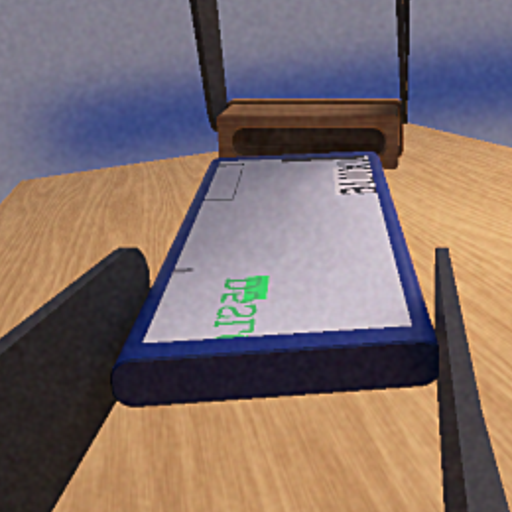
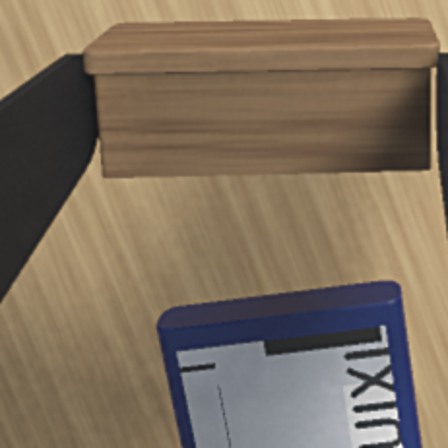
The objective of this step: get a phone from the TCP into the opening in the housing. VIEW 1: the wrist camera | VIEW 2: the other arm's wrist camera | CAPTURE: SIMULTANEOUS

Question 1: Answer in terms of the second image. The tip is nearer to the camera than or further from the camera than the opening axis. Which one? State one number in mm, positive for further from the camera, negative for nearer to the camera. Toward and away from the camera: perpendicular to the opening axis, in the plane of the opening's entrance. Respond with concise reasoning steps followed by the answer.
The second image: tip at (279, 303), opening at (272, 154)
The first image: tip at (295, 167), opening at (308, 142)
Let g be the gap along the axis, d the offset away from the second image's camera, and s the offset to the right in the second image
s ≈ 0.3 mm
In the second image it looks 29.3 mm out along the axis: 0.92 g - 0.39 d = 29.3
In the first image it looks 8.2 mm out along the axis: 0.25 g + 0.89 d - 0.39 s = 8.2
Solving: g = 32.0 mm, d = 0.4 mm
Final answer: +0.4
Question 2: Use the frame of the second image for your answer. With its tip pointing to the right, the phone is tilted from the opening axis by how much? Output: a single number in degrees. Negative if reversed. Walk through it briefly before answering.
Tip at (279, 303)
20 mm back along its center line: (293, 389)
If it were straight, that would be at (282, 391)
The difference has a component of 11.6 px to the right
At about 4.92 px/mm, that's 11.6 / 4.92 = 2.4 mm
Its back end leans asin(2.4 / 20) = 7° that way, so its tip points to the left
Final answer: -7
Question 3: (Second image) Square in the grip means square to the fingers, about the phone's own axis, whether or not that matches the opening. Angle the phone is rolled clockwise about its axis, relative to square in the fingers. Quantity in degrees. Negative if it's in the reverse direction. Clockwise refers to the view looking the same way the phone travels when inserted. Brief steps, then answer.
Across its tip, its midline runs from (157, 319) to (401, 288)
Square in the fingers, that would run from (156, 320) to (401, 287)
So it's rolled about 1° anticlockwise
Final answer: -1
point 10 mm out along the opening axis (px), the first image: (304, 149)
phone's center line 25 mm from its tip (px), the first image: (293, 193)
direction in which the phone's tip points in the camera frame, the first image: [-0.11, -0.26, 0.96]
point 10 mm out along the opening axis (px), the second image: (273, 202)
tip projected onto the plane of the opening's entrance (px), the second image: (273, 153)
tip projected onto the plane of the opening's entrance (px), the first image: (309, 143)
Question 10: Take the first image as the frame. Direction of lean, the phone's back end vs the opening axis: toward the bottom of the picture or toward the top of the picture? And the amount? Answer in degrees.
1° down
